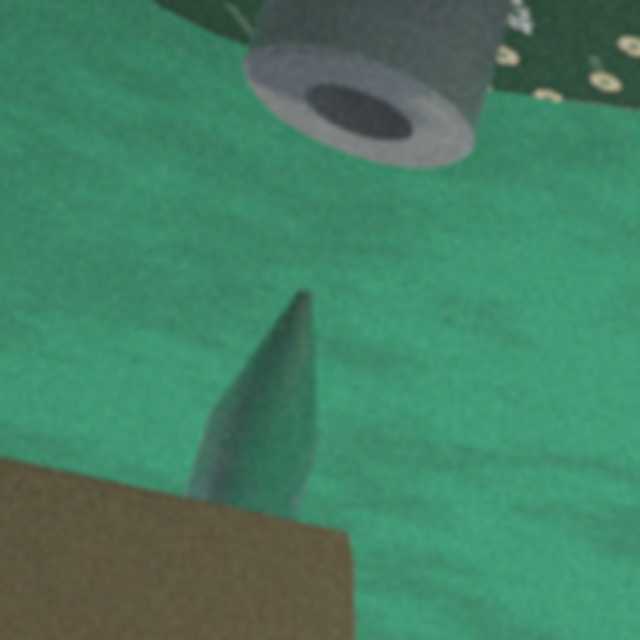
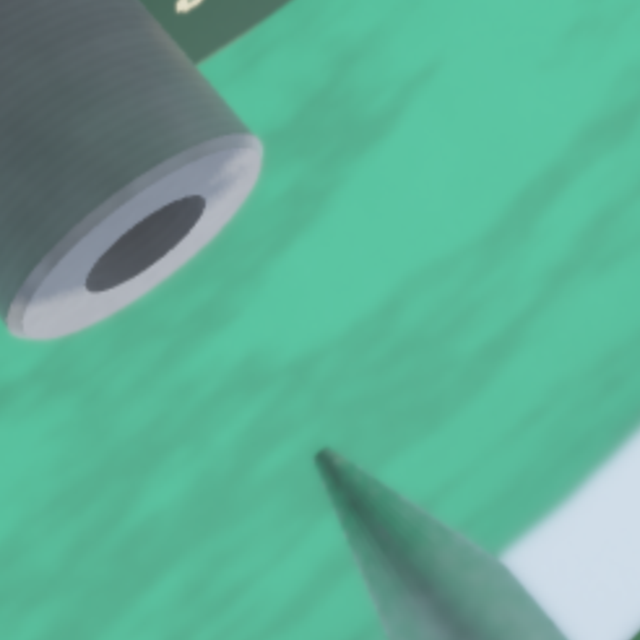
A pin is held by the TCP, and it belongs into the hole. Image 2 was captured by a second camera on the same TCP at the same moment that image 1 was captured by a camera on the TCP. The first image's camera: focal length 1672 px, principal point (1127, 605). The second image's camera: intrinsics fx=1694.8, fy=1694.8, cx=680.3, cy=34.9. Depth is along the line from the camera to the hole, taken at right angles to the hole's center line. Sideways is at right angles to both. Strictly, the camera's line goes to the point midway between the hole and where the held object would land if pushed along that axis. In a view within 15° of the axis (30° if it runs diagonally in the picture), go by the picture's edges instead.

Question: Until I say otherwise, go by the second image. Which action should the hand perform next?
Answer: It's lined up and straight, so push it straight in.
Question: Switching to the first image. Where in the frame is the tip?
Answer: (305, 292)
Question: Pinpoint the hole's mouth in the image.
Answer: (359, 113)
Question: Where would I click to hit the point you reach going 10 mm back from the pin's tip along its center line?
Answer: (253, 465)
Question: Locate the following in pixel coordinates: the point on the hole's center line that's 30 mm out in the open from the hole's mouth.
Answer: (204, 631)
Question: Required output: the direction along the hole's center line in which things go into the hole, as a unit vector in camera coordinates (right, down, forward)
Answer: [0.14, -0.95, 0.26]
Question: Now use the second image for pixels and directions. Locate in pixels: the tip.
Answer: (319, 452)
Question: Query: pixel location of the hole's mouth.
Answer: (146, 243)
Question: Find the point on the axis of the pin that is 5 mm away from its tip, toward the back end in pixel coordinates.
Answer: (402, 551)
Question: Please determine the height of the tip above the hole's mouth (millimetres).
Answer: 11.0
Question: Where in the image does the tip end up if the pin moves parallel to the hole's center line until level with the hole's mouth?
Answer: (146, 243)
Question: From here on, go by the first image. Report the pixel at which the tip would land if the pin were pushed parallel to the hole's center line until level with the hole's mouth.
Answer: (359, 113)
